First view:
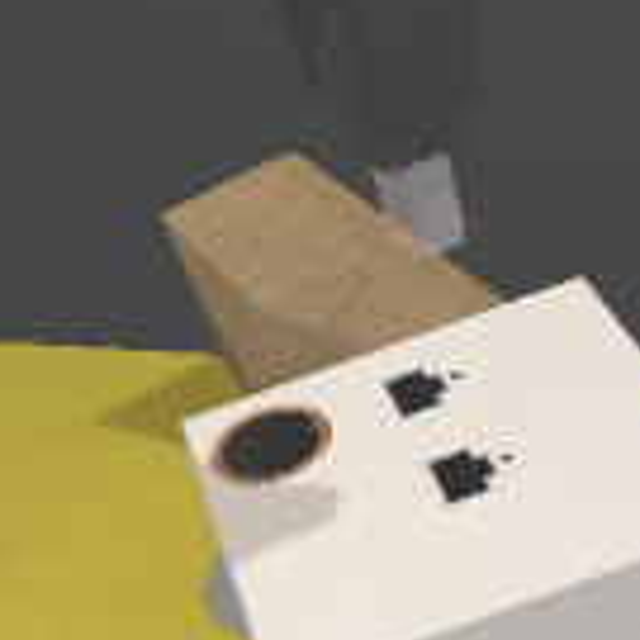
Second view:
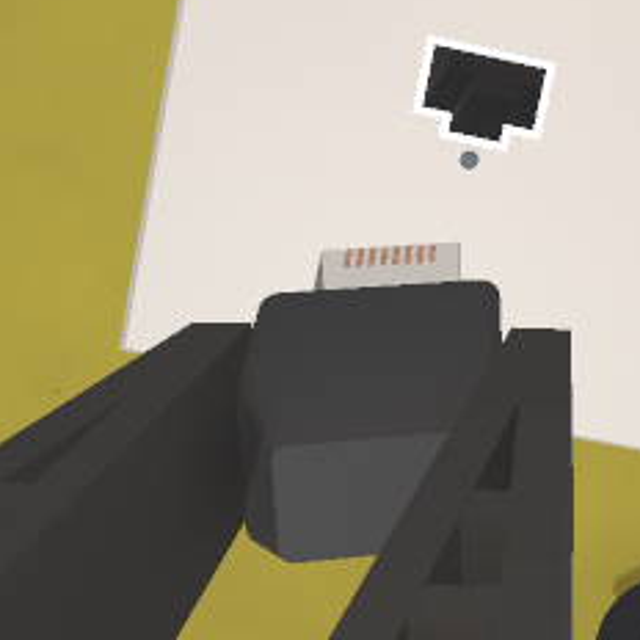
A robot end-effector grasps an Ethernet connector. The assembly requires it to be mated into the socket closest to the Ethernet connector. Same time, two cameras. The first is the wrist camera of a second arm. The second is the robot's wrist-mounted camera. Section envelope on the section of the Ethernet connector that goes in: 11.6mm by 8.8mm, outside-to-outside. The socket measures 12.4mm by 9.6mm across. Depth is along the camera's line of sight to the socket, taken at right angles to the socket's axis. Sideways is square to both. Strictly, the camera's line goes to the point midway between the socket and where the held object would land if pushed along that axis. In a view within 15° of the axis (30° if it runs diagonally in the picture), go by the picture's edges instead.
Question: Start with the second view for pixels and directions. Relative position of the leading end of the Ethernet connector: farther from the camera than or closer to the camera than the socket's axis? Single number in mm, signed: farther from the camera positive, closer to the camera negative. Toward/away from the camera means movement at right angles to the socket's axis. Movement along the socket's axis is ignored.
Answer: 3.6

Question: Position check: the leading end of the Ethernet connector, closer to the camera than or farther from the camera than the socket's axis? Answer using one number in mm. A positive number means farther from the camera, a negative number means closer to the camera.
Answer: 3.6

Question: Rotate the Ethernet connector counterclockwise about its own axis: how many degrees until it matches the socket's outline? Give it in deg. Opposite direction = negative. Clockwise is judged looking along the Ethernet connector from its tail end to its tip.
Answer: -12.8

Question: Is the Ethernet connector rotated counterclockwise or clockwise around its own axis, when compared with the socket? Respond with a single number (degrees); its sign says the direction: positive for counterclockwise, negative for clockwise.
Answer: 12.8

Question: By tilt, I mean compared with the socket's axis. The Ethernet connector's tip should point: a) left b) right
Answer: b

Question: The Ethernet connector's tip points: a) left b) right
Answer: a

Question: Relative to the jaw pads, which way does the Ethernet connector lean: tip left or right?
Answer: left
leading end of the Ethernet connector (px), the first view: (427,243)
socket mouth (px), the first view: (458,476)
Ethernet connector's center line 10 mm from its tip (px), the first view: (411,181)
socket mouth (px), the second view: (484,87)
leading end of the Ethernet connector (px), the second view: (393,279)
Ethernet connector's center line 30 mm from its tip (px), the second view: (373,457)
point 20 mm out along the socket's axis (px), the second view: (451,147)
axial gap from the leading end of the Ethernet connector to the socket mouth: 44.5 mm
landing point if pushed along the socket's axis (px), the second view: (478,118)
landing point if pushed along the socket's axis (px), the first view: (479,468)

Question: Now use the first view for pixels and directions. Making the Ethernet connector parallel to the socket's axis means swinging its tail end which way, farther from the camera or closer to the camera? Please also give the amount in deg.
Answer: closer, 9.3°
